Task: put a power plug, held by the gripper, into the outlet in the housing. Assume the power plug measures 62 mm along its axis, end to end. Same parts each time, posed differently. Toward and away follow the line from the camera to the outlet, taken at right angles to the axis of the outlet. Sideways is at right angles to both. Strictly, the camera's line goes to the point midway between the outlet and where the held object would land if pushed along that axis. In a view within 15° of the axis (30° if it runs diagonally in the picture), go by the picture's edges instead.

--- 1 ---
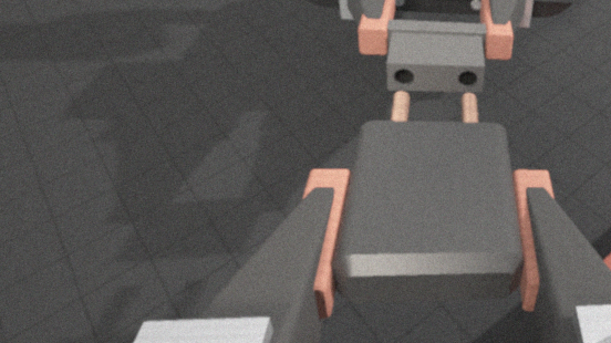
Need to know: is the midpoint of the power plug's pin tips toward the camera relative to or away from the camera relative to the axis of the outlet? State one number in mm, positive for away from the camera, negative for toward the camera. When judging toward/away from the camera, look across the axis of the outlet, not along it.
0.0
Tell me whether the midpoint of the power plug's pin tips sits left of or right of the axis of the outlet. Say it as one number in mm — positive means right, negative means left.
0.0
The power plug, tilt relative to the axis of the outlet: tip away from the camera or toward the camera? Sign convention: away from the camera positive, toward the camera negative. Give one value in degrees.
0
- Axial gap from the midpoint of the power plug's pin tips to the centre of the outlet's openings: 9.6 mm

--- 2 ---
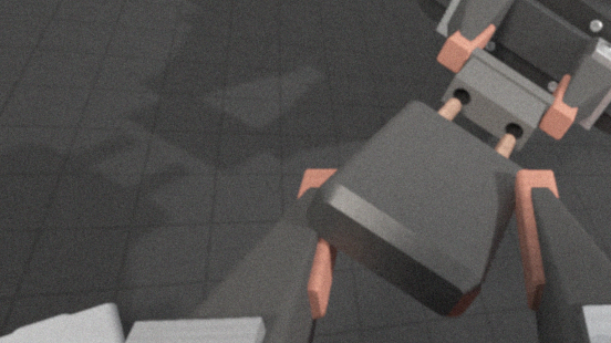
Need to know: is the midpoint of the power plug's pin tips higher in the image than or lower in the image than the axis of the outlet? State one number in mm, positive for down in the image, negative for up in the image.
0.0
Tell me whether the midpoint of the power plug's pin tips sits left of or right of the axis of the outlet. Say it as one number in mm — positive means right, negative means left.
-0.1
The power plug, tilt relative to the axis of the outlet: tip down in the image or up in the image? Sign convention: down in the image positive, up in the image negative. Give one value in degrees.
0
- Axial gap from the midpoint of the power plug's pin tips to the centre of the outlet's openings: 5.9 mm

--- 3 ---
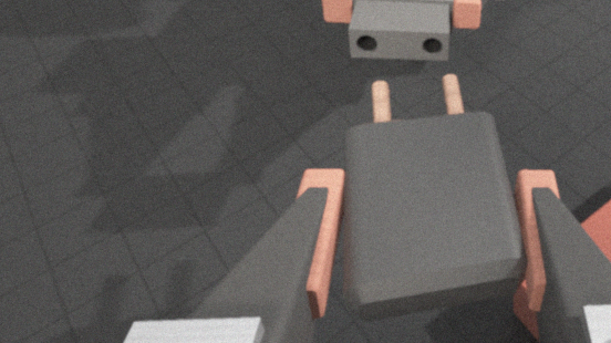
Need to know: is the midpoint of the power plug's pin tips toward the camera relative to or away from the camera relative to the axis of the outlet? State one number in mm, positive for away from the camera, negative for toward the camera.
1.7
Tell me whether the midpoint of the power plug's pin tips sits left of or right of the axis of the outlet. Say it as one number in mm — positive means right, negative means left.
5.4
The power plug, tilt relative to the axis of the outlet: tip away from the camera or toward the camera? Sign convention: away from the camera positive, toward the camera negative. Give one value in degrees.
-8
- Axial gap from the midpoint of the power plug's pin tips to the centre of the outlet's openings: 15.2 mm

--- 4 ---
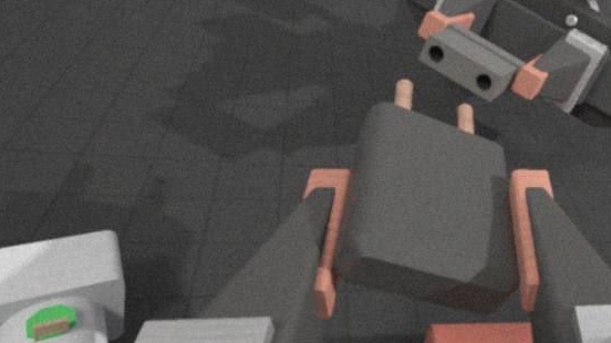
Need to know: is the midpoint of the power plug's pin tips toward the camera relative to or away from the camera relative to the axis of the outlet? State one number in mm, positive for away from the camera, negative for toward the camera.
-1.2
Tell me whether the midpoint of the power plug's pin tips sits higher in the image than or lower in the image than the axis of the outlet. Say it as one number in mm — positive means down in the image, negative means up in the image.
4.5
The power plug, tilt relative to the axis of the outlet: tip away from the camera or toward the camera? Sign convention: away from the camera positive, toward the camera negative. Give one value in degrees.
8
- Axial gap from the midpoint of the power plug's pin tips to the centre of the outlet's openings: 27.1 mm

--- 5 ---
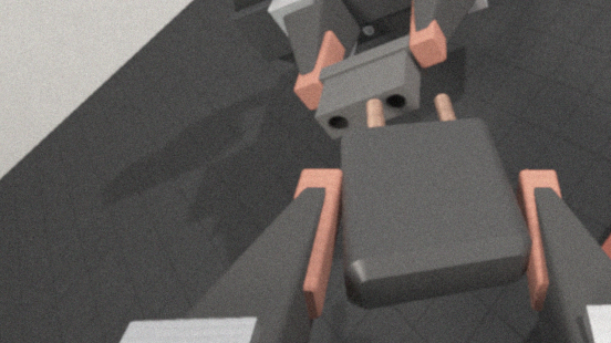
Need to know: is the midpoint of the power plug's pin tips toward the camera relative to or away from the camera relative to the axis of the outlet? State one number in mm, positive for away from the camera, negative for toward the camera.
-8.7
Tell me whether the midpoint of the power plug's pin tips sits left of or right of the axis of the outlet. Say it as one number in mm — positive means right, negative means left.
11.2
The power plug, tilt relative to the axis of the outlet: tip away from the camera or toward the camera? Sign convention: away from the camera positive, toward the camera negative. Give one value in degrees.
5
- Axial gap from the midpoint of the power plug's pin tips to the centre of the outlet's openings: 3.6 mm

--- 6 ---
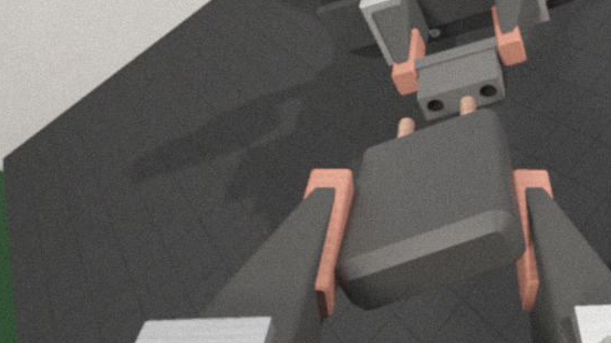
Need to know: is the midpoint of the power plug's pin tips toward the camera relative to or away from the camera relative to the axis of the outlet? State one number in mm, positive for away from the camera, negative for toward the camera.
-12.9
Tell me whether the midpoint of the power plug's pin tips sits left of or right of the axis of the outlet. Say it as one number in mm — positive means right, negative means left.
-7.7
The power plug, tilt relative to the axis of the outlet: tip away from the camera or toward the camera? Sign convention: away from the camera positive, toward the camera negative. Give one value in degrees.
9
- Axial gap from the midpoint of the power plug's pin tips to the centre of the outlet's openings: 23.8 mm

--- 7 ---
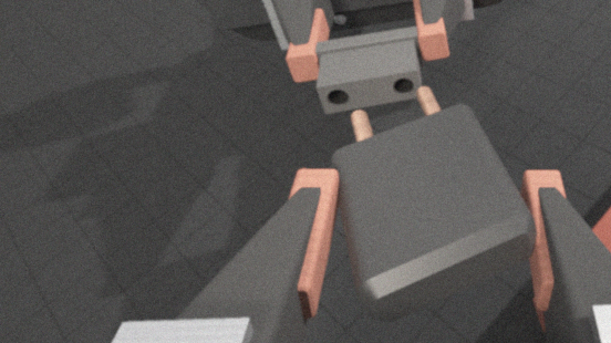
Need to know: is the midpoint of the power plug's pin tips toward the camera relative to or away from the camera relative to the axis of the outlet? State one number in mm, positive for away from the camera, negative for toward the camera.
-1.3
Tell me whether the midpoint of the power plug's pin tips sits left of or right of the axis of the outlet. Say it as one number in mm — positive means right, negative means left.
5.6
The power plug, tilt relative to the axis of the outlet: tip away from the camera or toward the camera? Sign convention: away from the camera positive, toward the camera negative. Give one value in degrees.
2
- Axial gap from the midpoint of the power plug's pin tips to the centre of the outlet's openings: 7.6 mm
